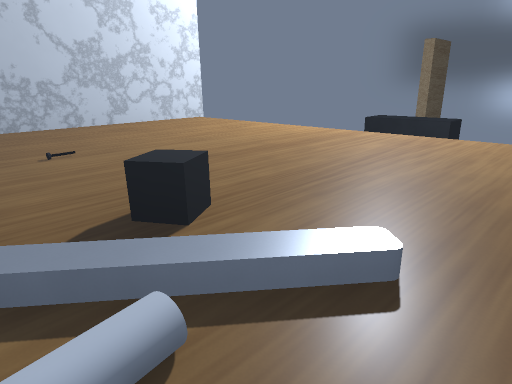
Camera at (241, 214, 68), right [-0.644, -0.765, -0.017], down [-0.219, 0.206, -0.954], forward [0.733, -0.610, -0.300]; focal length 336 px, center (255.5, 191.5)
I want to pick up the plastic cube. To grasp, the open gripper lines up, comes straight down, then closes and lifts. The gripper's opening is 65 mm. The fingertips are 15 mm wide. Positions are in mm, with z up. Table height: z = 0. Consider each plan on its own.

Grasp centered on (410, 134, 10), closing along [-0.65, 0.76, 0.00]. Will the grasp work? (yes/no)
yes

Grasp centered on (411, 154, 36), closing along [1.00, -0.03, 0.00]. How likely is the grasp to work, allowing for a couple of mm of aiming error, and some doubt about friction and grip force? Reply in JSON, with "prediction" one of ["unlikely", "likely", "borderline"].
{"prediction": "unlikely"}
